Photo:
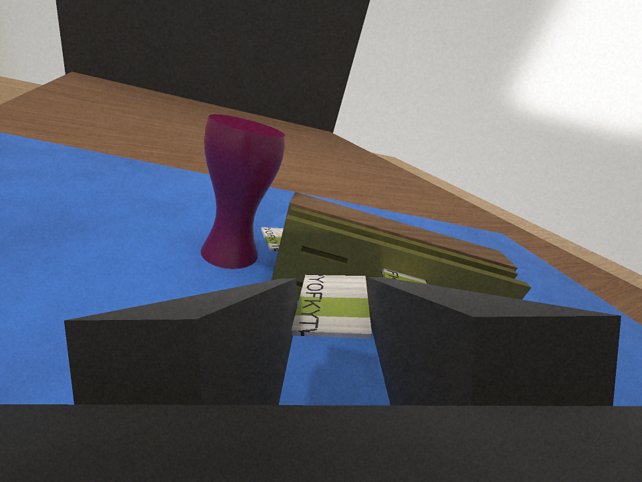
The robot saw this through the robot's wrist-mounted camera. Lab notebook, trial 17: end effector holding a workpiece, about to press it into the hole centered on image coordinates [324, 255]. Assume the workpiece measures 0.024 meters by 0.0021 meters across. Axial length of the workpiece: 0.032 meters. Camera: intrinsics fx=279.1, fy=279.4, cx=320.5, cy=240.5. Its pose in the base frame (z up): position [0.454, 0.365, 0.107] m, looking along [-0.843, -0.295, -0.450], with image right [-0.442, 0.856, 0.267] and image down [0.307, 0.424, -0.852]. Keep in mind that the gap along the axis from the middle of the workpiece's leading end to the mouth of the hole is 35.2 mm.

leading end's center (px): [335, 277]
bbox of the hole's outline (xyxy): [300, 246, 348, 263]
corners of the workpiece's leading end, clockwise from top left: [305, 274], [365, 275], [365, 280], [305, 279]
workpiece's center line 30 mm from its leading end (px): [331, 330]
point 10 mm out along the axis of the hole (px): [323, 264]
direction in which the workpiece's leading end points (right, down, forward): [0.09, -0.42, 0.90]
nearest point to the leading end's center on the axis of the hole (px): [319, 296]
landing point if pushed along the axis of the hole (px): [336, 238]
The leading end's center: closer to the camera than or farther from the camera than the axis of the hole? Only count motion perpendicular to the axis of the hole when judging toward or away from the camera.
closer
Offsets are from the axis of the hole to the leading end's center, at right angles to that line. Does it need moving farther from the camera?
Yes.
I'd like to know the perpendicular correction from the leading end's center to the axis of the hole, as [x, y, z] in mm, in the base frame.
[1.3, -3.0, -11.2]
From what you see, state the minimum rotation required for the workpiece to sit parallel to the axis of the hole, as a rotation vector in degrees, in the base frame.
[-1, 2, 1]
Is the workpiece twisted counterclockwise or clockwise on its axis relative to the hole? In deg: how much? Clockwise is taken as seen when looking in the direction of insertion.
counterclockwise, 18°
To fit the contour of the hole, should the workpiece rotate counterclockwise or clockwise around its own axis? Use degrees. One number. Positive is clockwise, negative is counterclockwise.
18
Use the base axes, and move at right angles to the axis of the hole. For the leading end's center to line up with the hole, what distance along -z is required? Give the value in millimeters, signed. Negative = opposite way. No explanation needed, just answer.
11
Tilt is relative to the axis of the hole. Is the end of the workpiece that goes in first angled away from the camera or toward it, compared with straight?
away
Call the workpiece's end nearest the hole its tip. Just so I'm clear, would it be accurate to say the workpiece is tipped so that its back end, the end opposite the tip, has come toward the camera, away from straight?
Yes
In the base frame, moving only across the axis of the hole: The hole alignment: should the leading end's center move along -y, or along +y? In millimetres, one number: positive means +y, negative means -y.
-3
